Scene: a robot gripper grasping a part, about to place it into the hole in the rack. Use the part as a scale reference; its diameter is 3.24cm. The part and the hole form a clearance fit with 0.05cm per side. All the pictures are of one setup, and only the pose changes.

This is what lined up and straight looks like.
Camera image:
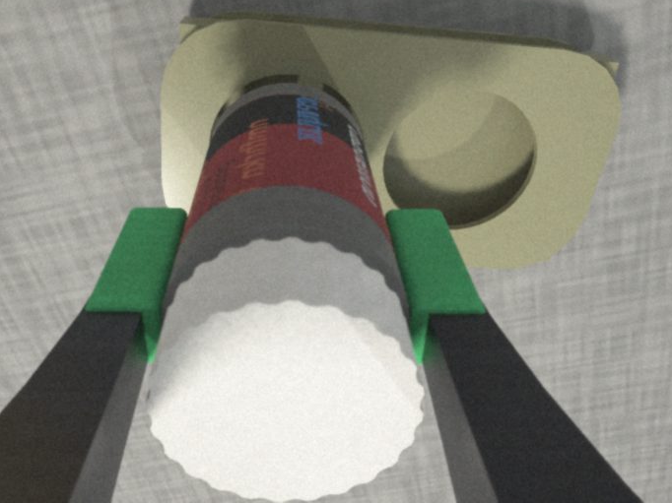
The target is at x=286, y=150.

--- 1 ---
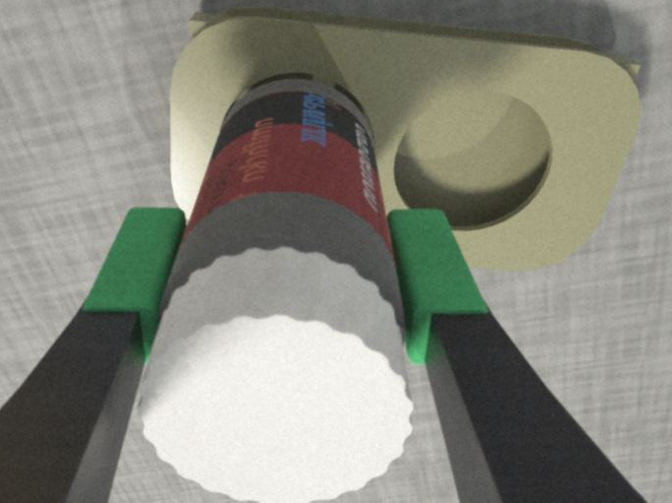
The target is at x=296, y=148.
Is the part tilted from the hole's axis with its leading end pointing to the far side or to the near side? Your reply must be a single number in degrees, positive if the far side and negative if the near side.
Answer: 0
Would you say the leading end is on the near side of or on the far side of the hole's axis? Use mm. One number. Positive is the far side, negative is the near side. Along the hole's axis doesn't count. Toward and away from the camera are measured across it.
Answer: 0
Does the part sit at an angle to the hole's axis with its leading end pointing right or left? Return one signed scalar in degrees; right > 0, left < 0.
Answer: 0
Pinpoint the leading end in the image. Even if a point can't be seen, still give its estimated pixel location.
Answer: x=295, y=150
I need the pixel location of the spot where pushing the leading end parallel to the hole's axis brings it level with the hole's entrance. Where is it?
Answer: x=295, y=146
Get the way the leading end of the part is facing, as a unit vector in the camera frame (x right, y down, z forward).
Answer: [0.04, -0.52, 0.86]

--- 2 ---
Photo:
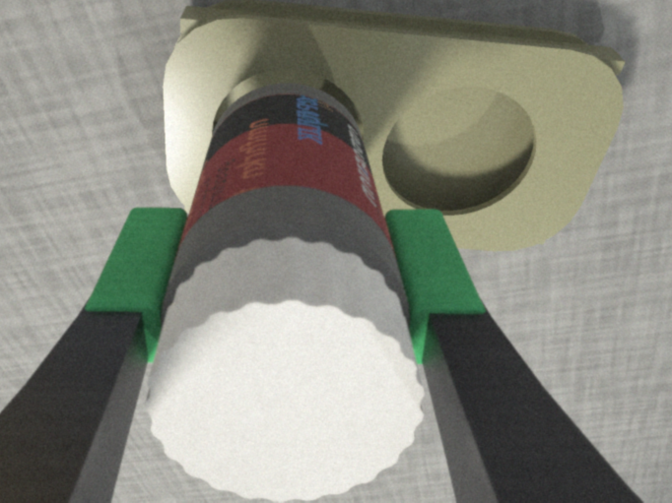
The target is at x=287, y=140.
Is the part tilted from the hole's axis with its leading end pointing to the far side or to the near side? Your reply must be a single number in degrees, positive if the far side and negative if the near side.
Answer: 9
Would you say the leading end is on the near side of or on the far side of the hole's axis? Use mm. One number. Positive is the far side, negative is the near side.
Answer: 0
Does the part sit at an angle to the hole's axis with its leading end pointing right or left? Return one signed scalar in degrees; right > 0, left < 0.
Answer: -1
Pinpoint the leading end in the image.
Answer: x=286, y=154
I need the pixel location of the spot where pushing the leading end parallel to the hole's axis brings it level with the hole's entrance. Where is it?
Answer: x=287, y=140
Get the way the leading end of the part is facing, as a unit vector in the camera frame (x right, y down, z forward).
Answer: [0.00, -0.49, 0.87]

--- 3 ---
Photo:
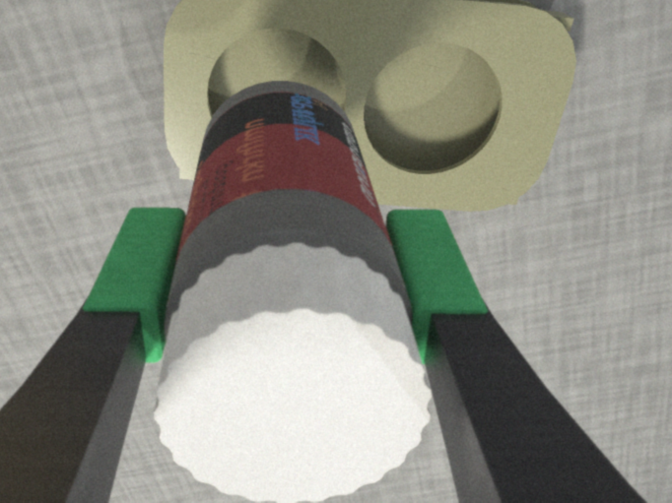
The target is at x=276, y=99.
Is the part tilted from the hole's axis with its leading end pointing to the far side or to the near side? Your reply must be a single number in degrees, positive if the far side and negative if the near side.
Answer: -1
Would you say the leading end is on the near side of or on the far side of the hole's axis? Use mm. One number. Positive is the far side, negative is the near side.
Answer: 4
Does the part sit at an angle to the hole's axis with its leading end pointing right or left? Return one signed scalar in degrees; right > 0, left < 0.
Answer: -2
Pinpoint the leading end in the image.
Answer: x=279, y=151
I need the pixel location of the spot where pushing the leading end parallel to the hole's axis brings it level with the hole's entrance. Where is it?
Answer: x=280, y=115
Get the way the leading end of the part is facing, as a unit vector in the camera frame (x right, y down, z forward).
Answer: [-0.04, -0.50, 0.86]

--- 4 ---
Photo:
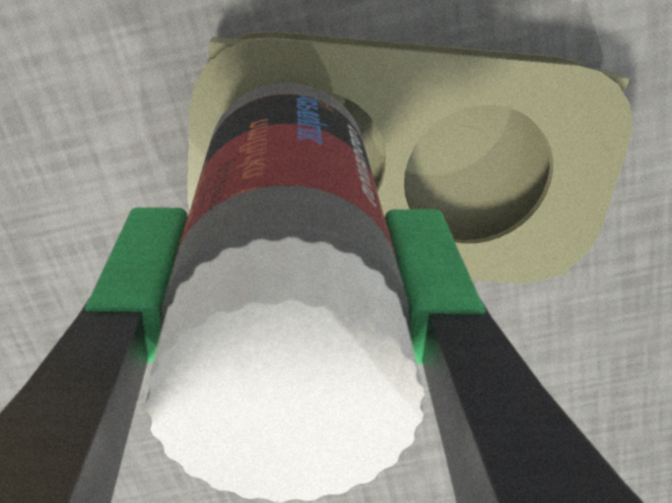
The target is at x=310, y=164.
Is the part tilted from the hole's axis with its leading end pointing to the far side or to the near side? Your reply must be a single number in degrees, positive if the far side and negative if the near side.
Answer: -4
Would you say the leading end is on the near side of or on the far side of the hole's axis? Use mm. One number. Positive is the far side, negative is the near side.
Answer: -4
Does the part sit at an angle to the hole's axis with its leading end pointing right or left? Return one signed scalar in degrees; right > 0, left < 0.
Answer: 1
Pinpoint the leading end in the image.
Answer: x=286, y=154
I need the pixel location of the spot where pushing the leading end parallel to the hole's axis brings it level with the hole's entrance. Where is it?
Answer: x=286, y=148
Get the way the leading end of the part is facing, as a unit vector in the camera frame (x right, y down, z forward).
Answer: [0.00, -0.49, 0.87]

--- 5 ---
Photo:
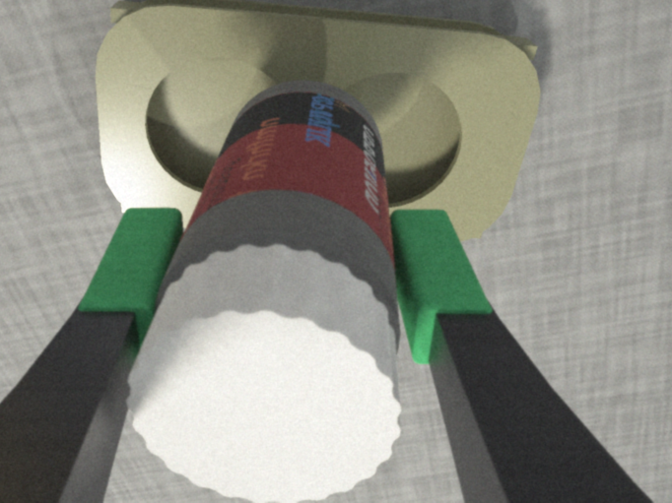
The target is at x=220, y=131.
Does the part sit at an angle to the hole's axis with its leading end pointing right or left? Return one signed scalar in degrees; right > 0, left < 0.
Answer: 5
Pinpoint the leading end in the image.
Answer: x=305, y=151
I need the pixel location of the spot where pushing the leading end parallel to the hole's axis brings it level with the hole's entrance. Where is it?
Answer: x=304, y=133
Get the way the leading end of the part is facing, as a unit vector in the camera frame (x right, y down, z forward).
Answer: [0.09, -0.51, 0.86]
